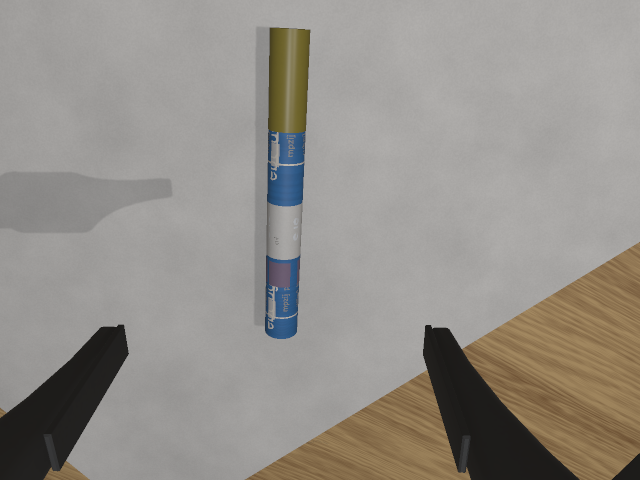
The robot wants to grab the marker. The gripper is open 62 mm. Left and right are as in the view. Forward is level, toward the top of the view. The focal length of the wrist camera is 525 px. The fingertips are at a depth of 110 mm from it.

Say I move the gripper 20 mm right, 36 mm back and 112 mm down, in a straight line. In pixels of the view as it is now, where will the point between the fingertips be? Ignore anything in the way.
(347, 266)

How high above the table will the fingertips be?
28 mm

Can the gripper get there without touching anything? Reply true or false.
true

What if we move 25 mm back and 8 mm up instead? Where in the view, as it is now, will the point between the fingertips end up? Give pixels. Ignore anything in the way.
(275, 460)

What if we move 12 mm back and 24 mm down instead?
(284, 328)
